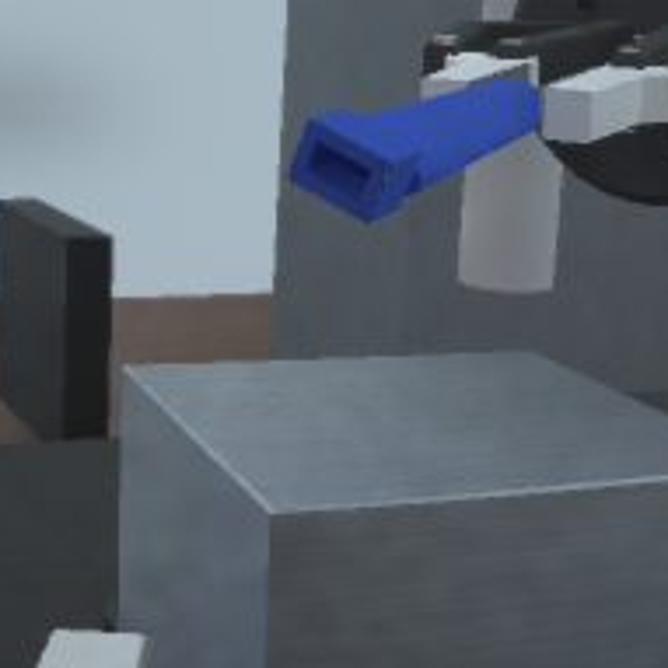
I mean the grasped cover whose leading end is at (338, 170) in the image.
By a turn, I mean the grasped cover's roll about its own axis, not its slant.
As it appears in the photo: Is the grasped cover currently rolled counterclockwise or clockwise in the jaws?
Clockwise
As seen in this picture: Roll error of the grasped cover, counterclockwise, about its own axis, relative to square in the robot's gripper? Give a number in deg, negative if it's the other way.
-22
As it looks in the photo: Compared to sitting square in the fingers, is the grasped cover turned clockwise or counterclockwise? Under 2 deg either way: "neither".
Clockwise
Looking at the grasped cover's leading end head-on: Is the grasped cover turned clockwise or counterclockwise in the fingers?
Clockwise
